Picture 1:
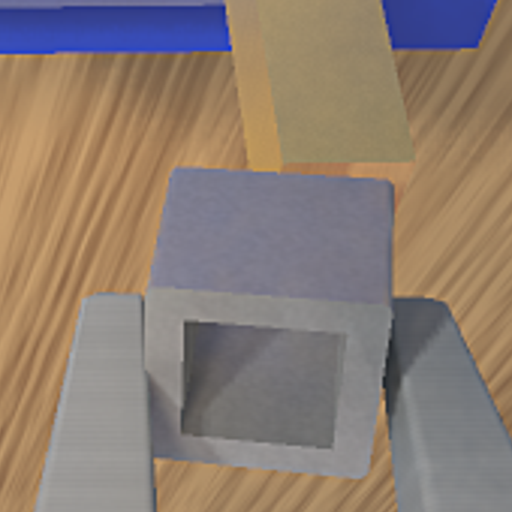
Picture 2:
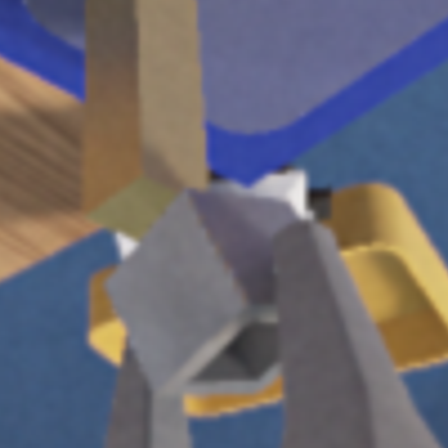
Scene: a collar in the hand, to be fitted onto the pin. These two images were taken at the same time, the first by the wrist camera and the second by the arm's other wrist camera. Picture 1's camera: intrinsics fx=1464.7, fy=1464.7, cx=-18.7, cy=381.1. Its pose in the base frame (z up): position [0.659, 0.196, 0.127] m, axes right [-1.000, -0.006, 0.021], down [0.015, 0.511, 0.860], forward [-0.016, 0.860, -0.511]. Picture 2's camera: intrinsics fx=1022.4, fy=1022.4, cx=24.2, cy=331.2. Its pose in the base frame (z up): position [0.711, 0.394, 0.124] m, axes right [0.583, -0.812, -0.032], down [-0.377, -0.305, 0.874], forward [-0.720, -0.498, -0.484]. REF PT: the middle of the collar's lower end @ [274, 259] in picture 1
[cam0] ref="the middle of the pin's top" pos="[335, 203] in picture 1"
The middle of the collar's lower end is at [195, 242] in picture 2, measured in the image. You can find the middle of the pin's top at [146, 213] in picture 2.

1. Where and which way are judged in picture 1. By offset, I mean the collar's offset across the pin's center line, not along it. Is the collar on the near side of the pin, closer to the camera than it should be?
Yes
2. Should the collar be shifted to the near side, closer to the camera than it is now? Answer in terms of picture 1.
No
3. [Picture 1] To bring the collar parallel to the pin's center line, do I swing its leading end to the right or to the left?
Left
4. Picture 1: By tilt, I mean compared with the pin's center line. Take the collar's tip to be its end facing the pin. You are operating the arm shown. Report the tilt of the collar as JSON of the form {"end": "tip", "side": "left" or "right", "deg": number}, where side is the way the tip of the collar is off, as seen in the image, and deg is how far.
{"end": "tip", "side": "right", "deg": 8}
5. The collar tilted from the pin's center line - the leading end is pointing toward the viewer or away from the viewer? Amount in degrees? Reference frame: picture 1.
Away, 20 degrees
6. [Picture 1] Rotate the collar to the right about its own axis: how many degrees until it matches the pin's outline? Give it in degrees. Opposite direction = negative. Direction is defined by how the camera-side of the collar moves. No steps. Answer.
6
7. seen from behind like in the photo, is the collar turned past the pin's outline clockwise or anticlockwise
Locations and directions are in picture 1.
anticlockwise
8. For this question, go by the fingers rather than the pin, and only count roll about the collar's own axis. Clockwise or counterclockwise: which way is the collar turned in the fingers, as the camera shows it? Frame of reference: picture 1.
counterclockwise
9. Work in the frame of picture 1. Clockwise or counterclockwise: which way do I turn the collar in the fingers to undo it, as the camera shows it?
clockwise
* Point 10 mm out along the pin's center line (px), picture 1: [350, 287]
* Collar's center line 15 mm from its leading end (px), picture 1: [262, 362]
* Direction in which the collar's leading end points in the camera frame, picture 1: [0.21, -0.66, 0.72]
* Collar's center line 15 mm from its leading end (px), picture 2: [243, 332]
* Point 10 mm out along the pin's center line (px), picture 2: [148, 272]
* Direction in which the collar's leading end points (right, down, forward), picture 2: [-0.33, -0.81, 0.48]
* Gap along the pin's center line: 0.80 cm
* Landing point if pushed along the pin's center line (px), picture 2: [193, 194]
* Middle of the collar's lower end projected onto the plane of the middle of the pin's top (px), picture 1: [263, 192]
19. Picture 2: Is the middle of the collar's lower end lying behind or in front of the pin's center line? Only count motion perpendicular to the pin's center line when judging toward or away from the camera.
In front
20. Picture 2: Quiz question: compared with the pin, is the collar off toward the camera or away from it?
Toward it
